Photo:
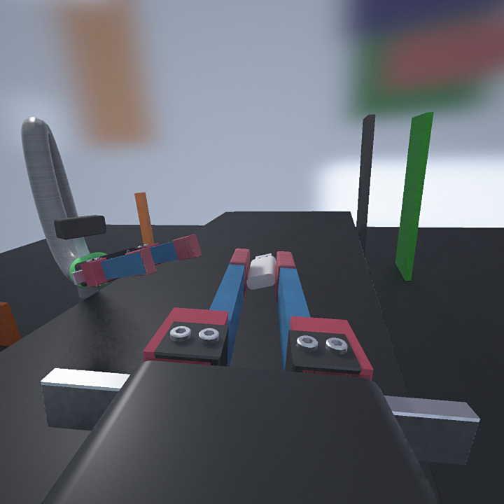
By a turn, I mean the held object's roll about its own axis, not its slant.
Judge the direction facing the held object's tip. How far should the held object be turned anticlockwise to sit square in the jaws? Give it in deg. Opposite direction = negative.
17
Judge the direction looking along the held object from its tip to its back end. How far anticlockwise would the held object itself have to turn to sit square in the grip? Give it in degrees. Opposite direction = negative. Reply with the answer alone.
17
